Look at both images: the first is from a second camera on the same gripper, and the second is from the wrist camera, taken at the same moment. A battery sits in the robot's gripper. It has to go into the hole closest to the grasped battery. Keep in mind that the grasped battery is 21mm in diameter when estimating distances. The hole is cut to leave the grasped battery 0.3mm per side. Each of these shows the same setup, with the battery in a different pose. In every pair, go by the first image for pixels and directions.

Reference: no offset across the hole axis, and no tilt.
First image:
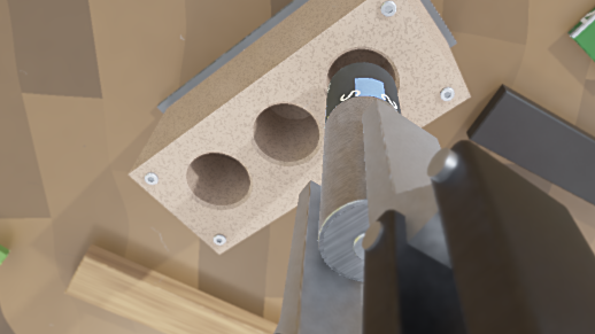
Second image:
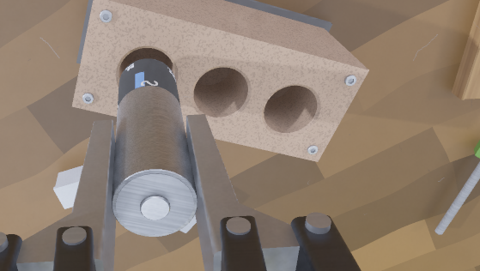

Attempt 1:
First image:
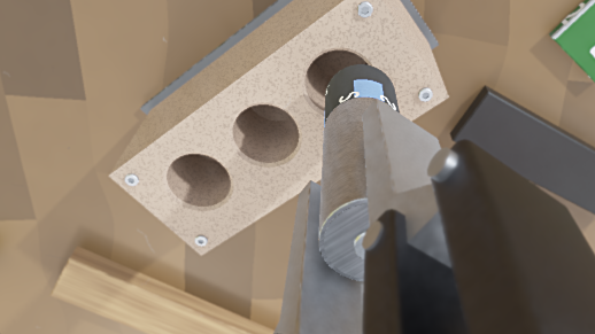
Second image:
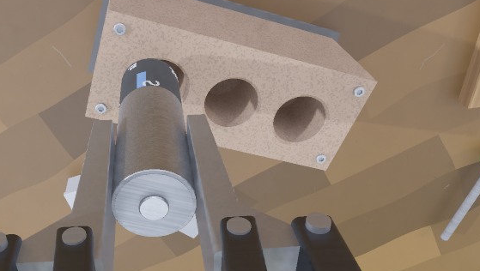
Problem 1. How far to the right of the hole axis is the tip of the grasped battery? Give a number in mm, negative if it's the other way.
+6
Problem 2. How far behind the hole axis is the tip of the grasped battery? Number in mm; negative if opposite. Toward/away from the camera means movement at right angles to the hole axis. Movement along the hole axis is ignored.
0
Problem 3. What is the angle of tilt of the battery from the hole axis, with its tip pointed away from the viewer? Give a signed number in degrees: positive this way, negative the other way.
0
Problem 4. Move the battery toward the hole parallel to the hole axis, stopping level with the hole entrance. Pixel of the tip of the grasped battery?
(359, 85)

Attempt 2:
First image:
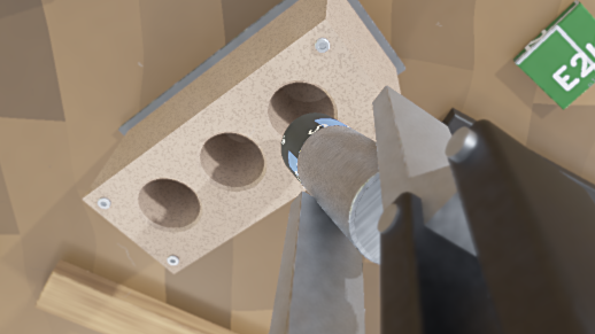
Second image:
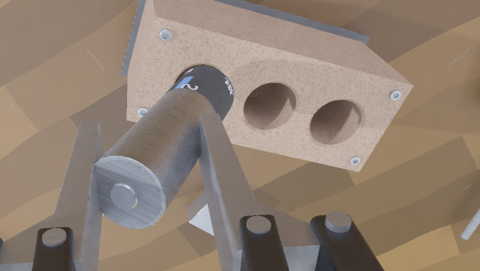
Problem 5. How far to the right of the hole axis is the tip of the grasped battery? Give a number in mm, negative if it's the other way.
+5
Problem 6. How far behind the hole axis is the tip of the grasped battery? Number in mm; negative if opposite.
+3
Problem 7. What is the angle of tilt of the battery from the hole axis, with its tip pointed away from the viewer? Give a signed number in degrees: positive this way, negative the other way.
+20
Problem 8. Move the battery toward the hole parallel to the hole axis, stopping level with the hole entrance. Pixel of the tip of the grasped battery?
(316, 124)

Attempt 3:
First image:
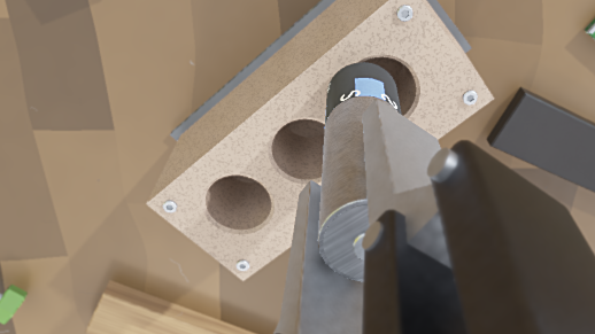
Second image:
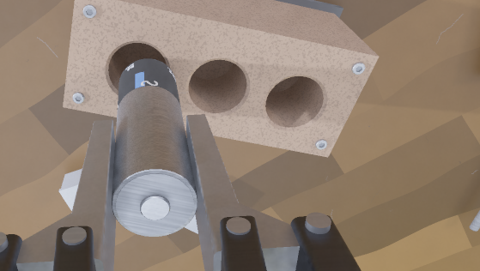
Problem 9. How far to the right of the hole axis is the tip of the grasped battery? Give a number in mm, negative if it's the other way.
-6
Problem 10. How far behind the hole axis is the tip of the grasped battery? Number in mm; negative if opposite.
-1
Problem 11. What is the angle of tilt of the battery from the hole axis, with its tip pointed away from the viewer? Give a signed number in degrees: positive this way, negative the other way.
-2
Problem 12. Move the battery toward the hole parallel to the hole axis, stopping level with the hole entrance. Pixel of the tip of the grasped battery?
(361, 93)
